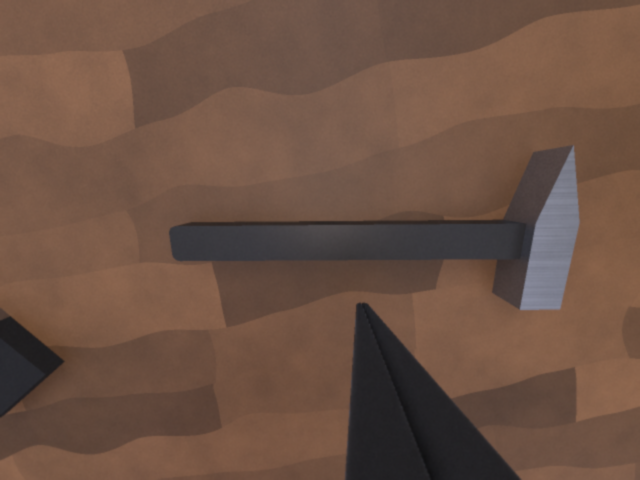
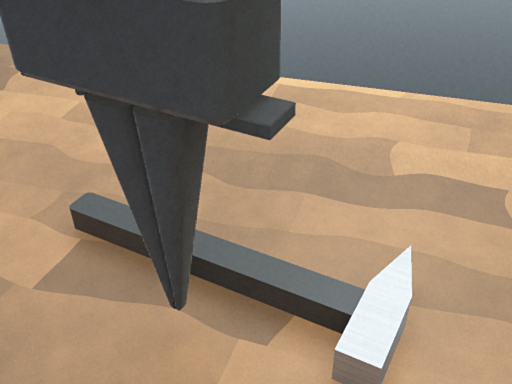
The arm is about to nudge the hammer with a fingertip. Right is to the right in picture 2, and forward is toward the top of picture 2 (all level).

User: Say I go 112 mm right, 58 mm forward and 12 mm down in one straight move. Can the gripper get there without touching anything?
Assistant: No.
